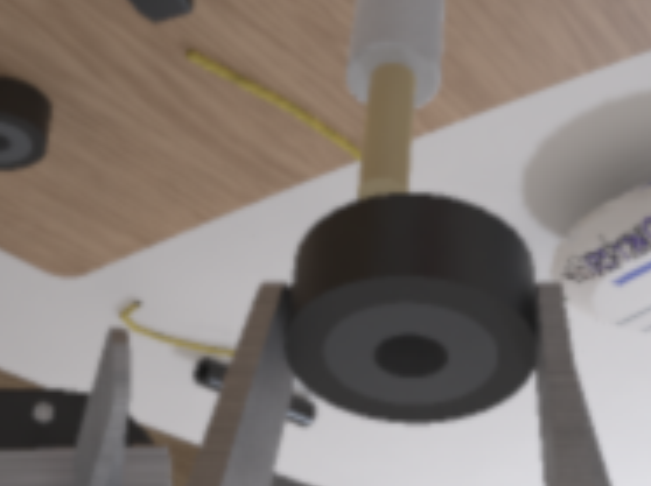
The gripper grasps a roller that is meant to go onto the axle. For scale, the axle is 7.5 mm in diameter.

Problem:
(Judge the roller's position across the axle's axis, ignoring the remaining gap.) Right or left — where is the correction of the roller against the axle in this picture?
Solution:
Left

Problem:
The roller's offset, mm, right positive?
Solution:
5 mm

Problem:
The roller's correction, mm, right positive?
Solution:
-5 mm

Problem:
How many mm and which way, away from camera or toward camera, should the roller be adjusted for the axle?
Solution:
7 mm away from the camera.
